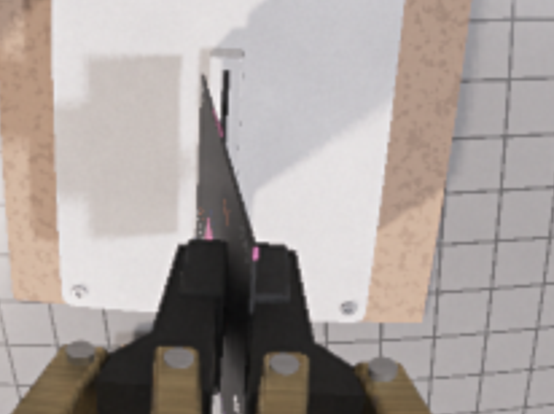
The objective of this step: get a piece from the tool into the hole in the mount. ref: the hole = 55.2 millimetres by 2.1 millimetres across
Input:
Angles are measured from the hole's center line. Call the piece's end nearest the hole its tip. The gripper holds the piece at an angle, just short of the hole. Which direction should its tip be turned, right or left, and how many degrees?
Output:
Right, 9 degrees

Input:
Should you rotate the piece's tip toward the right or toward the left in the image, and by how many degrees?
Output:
Toward the right, 9°

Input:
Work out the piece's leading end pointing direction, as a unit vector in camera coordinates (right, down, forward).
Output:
[-0.19, -0.32, 0.93]

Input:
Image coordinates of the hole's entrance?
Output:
x=221, y=166

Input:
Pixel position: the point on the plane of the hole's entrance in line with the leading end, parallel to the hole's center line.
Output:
x=200, y=159

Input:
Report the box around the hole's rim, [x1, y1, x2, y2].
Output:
[214, 70, 230, 253]

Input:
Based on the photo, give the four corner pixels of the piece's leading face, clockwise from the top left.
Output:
x=200, y=78, x=204, y=78, x=198, y=255, x=194, y=255

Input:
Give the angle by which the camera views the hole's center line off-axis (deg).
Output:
25°

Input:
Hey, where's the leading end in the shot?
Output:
x=199, y=171

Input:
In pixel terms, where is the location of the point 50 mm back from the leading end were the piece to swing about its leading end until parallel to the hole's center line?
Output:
x=182, y=272

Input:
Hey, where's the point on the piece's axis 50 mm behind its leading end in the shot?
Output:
x=221, y=272
